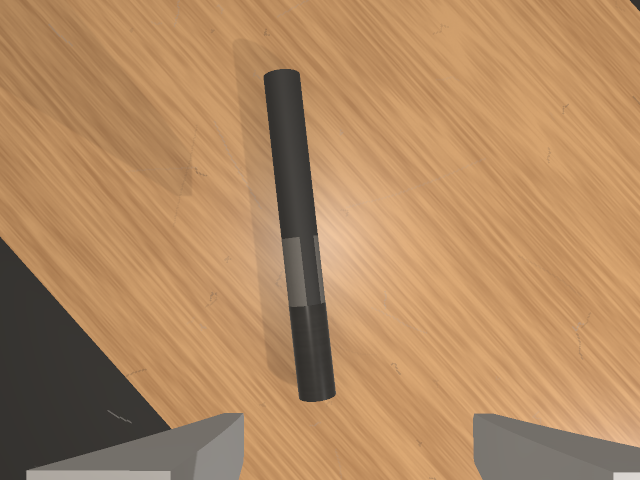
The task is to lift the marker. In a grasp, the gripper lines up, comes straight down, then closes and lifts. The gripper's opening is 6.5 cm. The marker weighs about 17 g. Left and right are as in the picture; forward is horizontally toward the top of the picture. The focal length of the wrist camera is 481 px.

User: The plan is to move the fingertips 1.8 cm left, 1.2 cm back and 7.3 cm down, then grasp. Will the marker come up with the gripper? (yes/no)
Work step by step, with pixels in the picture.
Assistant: Open fingertips: (230, 398) and (379, 398)
Their height above the table: 0.7 cm
Way in: clear.
The fingers overlap it by 0.9 cm from their tips.
Width at the pads: 1.5 cm
Once gripped, the pads press on it head-on.
Weight: about 17 g
Center of mass: (299, 235), 6.8 cm horizontally from the middle of where it's gripped
The pads can hold that.
Answer: yes
